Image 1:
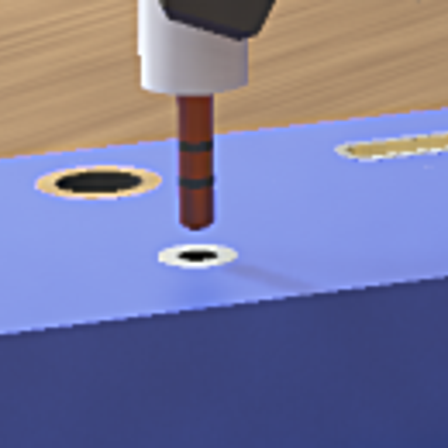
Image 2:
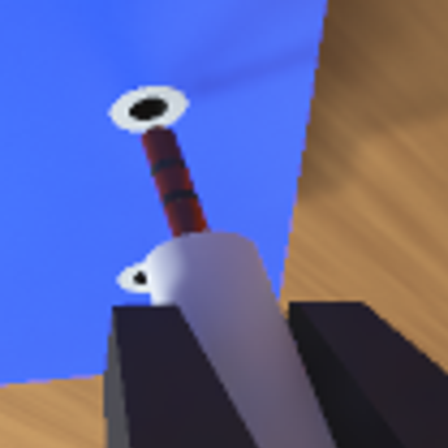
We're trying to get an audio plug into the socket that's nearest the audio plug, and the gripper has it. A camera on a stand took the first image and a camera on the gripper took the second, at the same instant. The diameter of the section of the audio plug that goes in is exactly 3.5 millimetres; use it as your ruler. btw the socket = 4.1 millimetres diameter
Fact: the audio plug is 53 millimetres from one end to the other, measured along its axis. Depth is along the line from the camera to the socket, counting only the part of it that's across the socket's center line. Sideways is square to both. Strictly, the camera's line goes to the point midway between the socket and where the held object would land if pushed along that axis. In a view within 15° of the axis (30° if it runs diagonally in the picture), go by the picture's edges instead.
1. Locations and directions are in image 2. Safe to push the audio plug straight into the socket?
Yes. It's lined up and straight, so guide it straight in.
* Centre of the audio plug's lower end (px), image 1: (196, 227)
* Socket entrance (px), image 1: (197, 256)
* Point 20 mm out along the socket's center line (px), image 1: (193, 49)
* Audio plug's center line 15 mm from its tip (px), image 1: (194, 71)
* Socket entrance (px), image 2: (148, 108)
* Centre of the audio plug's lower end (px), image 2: (156, 132)
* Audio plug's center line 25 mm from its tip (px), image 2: (242, 382)
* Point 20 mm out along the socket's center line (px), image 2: (211, 292)
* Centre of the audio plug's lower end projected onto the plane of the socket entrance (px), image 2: (148, 108)
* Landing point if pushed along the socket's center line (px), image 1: (197, 256)
